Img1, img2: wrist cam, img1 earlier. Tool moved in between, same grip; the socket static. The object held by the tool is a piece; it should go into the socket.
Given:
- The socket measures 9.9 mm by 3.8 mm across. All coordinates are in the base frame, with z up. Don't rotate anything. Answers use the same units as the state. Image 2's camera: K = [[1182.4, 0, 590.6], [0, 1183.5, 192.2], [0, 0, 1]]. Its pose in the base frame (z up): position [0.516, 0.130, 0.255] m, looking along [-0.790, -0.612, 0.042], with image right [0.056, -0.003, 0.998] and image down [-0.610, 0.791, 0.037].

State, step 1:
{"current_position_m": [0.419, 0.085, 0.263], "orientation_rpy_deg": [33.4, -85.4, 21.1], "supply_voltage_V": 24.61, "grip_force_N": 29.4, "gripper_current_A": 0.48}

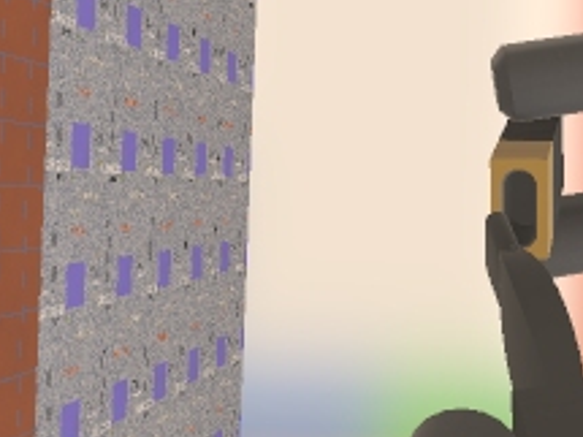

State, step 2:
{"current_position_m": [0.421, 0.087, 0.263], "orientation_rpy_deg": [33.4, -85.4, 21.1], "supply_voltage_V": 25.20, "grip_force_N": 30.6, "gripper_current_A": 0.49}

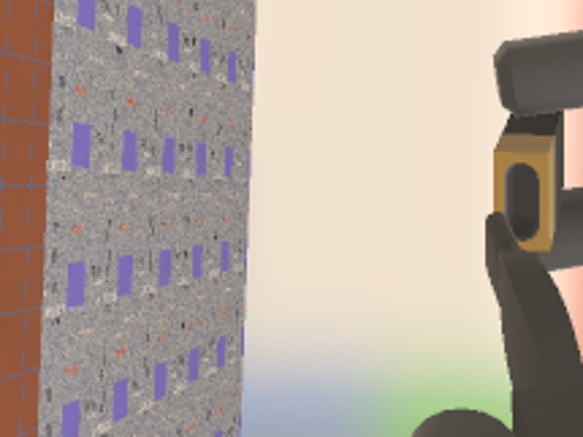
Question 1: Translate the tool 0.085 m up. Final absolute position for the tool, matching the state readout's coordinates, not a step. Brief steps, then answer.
Now at [0.421, 0.087, 0.263]
Move by [0.000, 0.000, 0.085]
x: 0.421 + 0.000 = 0.421
y: 0.087 + 0.000 = 0.087
z: 0.263 + 0.085 = 0.348
Answer: [0.421, 0.087, 0.348]

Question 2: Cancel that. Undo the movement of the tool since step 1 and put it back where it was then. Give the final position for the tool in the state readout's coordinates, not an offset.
[0.419, 0.085, 0.263]
